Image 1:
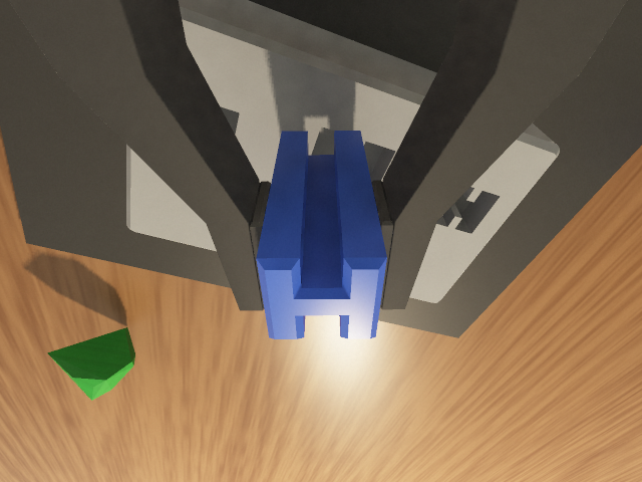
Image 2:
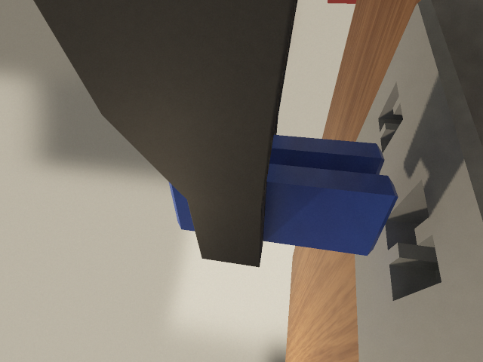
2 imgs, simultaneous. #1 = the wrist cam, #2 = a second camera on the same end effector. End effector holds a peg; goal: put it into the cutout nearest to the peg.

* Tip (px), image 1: (321, 164)
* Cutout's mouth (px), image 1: (344, 173)
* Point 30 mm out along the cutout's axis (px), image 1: (353, 250)
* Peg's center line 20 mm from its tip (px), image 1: (321, 214)
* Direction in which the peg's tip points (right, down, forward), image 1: [0.00, -0.64, 0.77]
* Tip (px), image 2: (377, 199)
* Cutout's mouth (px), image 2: (406, 243)
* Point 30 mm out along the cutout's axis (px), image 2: (261, 224)
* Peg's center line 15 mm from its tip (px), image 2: (305, 191)
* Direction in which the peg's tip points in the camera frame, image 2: [0.98, 0.11, -0.15]
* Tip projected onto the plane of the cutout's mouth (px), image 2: (409, 202)
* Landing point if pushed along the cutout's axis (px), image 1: (321, 151)

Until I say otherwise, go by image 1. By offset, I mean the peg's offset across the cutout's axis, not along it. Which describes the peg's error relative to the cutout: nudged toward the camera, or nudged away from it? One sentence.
It's nudged toward the camera.

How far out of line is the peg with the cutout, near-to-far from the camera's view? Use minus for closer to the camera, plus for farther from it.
-6.3 mm

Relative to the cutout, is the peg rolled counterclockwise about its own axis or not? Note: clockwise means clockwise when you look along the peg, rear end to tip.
Yes

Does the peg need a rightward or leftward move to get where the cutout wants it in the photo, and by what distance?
Rightward, 5.6 mm

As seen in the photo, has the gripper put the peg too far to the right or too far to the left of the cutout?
It has put it too far to the left.

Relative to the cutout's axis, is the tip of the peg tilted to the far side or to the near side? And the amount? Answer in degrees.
0 degrees

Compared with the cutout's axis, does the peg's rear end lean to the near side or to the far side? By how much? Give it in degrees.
0 degrees
